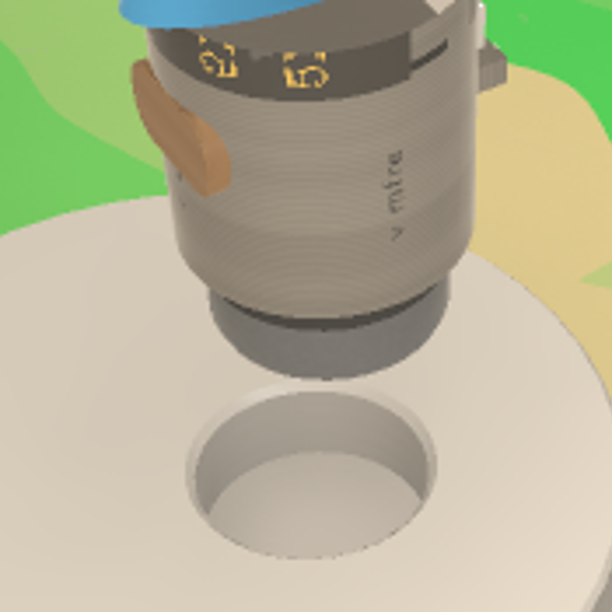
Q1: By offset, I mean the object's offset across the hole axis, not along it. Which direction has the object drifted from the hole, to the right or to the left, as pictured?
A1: It has drifted to the right.
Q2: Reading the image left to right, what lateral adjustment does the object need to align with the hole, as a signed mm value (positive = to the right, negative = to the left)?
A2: -3.1 mm
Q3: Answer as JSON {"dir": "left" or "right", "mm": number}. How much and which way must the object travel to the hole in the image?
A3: {"dir": "left", "mm": 3.1}
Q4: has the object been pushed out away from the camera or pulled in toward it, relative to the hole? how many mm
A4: pushed out away from the camera, 2.6 mm
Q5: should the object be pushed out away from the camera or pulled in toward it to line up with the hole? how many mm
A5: pulled in toward the camera, 2.6 mm
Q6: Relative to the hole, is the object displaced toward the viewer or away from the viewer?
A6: Away from the viewer
